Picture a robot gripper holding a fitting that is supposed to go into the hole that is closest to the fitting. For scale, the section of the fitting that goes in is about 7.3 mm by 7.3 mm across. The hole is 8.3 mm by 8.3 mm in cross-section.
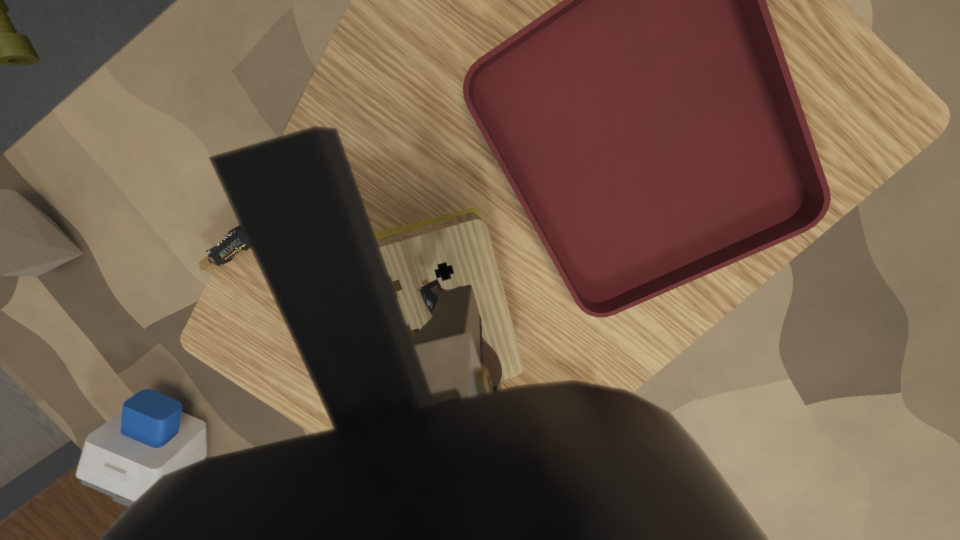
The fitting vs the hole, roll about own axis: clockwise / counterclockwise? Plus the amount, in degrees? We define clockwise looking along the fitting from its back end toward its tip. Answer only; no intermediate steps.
9° counterclockwise
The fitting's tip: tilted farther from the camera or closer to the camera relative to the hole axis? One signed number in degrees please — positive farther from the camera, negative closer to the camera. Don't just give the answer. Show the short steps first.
Tip at (427, 286)
50 mm back along its center line: (454, 322)
If it were straight, that would be at (429, 331)
The difference has a component of 3.7 px closer to the camera
At about 2.6 px/mm, that's 3.7 / 2.6 = 1.4 mm
Its back end leans asin(1.4 / 50) = 2° that way, so its tip points farther from the camera
Answer: 2
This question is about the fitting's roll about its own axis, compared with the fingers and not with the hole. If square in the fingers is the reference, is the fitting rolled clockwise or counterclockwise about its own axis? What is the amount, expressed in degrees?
9° counterclockwise
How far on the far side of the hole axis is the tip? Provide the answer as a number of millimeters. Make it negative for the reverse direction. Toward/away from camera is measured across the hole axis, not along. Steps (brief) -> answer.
Tip at (427, 286), hole at (444, 271)
Gap along the axis ≈ 9.0 mm
Pushed straight in, it lands at (426, 281)
Its miss has a component of 7.1 px farther from the camera
Scale that way ≈ 1.94 px/mm
Offset = 7.1 / 1.94 = 3.7 mm
Answer: 3.7
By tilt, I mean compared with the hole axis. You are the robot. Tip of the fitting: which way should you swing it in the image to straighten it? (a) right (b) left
a
